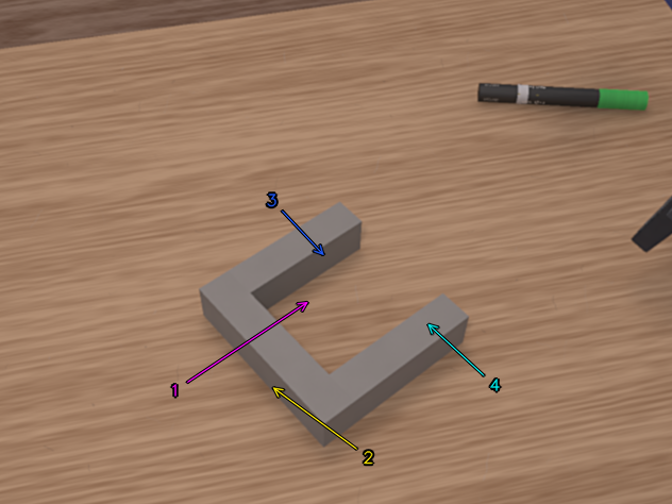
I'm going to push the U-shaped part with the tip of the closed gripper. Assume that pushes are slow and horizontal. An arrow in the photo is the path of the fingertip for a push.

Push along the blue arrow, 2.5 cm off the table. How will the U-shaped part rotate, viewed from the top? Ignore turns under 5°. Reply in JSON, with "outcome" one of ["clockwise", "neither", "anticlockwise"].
{"outcome": "clockwise"}
